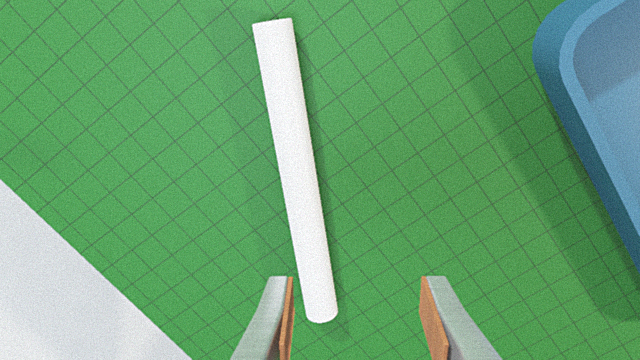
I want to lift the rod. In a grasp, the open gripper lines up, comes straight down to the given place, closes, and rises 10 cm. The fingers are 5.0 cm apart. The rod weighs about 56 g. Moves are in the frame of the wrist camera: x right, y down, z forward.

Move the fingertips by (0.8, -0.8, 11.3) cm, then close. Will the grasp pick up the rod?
No

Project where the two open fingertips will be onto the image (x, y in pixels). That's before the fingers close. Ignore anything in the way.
(315, 238) and (394, 238)

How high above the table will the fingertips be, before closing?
0.4 cm

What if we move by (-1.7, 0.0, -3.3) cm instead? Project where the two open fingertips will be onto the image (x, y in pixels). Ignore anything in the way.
(237, 319) and (390, 319)

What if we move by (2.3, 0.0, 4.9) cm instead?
(345, 271) and (445, 270)

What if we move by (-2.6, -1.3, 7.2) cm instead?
(252, 240) and (344, 239)

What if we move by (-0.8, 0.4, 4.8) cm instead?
(282, 278) and (383, 278)

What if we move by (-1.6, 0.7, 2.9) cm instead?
(263, 294) and (372, 294)

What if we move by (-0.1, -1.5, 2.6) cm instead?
(294, 247) and (405, 246)
